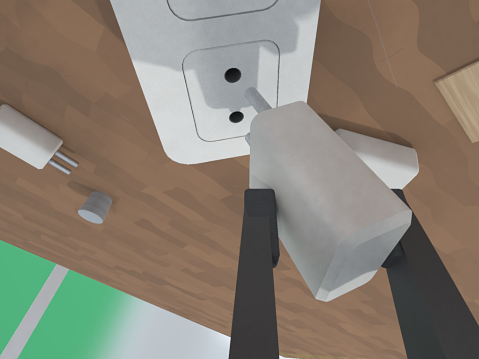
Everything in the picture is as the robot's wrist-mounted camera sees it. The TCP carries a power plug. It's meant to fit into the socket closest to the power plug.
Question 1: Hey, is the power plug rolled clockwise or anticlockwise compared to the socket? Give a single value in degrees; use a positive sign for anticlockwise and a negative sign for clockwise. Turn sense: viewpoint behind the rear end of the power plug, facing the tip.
-3
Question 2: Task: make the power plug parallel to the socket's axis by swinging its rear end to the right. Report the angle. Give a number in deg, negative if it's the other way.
-14
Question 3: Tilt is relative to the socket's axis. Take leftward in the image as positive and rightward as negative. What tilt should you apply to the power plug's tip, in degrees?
-14°
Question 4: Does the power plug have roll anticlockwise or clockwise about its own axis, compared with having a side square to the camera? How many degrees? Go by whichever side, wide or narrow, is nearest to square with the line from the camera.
clockwise, 29°
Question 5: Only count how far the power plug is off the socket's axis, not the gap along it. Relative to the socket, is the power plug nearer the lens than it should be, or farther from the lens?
Farther
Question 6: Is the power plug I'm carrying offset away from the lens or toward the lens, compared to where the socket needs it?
It's offset away from the lens.
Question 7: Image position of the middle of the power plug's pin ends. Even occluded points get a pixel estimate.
[249, 115]
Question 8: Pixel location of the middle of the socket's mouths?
[234, 97]
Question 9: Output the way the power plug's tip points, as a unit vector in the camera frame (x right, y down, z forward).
[-0.40, -0.69, 0.61]
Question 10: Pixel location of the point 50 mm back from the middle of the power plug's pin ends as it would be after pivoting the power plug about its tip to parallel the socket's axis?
[288, 241]
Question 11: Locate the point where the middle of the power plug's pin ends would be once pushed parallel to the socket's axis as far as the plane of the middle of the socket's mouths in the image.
[243, 96]
